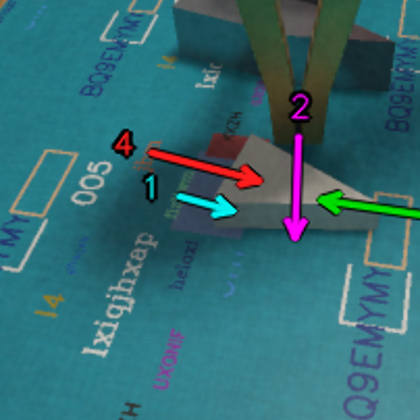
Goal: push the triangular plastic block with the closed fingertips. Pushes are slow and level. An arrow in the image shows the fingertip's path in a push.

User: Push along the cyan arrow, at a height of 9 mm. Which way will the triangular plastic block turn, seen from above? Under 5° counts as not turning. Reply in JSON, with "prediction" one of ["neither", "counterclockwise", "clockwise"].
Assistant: {"prediction": "counterclockwise"}

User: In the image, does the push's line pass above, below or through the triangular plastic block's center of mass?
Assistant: Below it

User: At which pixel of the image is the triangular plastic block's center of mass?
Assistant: (280, 191)

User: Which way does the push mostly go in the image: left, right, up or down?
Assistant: right

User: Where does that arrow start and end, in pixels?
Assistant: From (179, 196) to (232, 211)
